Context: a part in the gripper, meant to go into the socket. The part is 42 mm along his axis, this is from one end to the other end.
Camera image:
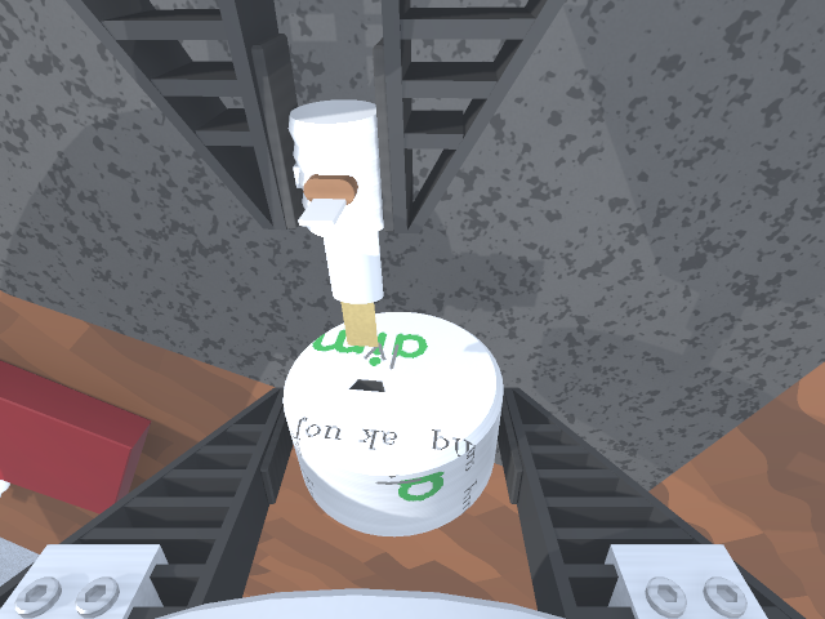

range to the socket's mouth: 9.9 cm
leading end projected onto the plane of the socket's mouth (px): [369, 385]
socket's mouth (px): [368, 385]

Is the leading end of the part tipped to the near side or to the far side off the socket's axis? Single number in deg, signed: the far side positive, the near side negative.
0
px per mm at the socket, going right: 4.9
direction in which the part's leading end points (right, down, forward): [0.02, 0.79, 0.61]
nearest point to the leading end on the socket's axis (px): [363, 342]

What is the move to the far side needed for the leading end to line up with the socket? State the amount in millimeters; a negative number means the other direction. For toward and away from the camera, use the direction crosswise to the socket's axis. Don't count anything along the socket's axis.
0.1
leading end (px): [364, 343]
